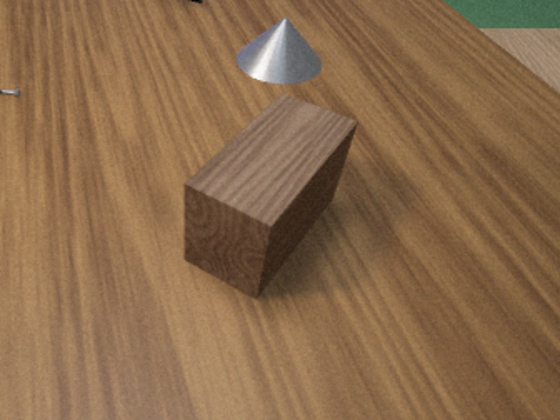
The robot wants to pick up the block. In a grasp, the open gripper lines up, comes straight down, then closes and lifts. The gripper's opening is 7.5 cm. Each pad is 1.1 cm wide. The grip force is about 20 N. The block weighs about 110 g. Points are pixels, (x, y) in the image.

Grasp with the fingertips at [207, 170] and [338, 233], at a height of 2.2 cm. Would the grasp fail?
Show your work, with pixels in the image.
Way in: clear.
The fingers overlap it by 2.9 cm from their tips.
Width at the pads: 4.1 cm
Once gripped, the pads press on it head-on.
Weight: about 110 g
Center of mass: [269, 191], 0.2 cm horizontally from the middle of where it's gripped
The pads can hold that.
Answer: No
